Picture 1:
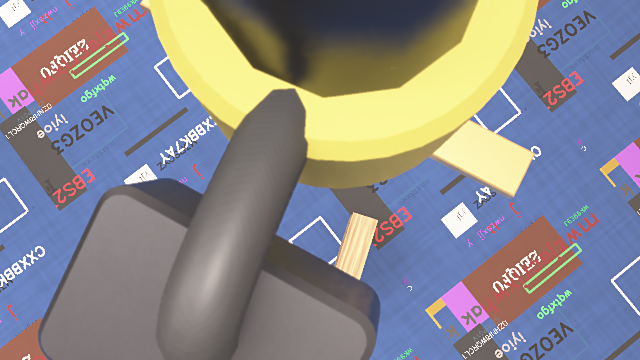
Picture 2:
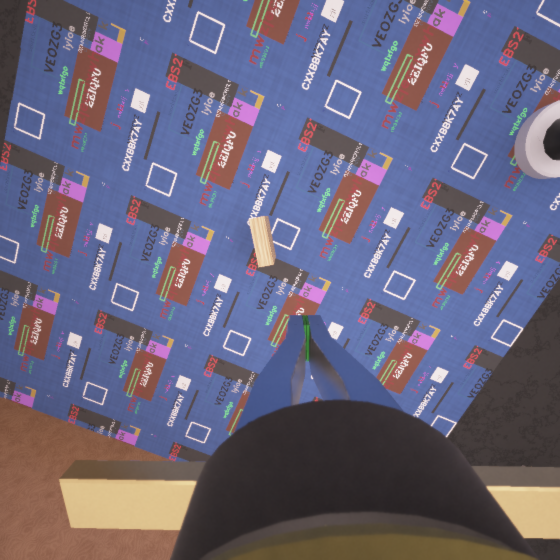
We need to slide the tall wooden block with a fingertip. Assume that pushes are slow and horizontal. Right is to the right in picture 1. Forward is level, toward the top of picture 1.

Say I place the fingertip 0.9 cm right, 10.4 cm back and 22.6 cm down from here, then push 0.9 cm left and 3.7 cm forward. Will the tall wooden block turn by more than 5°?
Yes
